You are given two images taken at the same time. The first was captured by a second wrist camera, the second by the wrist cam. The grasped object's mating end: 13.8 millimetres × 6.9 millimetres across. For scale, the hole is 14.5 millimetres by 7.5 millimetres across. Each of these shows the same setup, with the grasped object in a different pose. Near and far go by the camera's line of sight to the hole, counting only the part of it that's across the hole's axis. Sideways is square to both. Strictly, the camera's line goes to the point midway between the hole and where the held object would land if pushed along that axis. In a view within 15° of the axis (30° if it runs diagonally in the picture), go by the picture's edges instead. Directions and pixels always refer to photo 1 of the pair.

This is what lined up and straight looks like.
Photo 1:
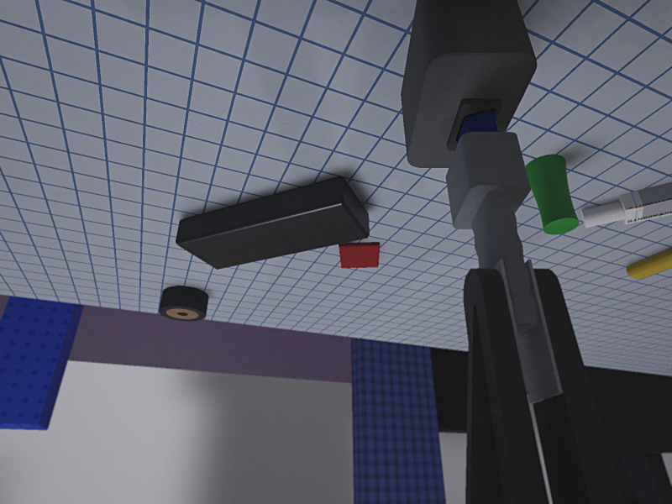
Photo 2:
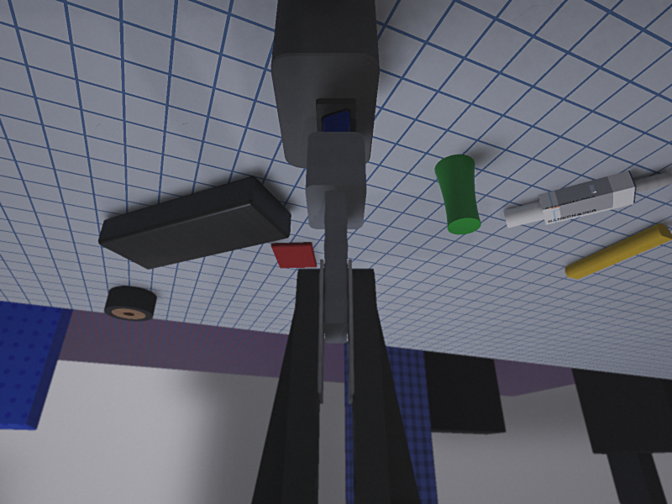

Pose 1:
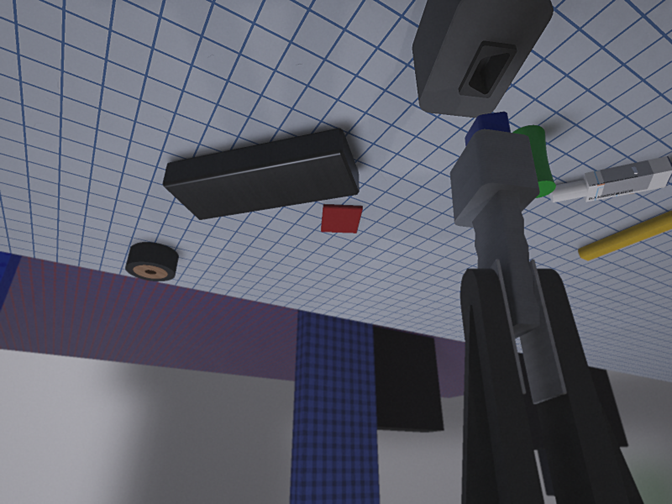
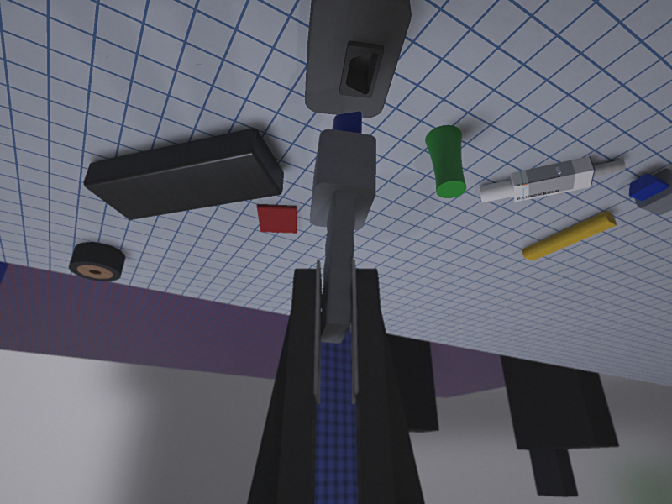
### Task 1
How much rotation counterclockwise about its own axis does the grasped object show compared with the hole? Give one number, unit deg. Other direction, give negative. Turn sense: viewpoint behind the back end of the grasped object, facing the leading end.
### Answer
0
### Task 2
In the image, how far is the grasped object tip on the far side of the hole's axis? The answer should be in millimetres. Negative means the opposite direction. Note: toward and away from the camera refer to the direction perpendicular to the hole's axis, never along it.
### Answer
-2.6
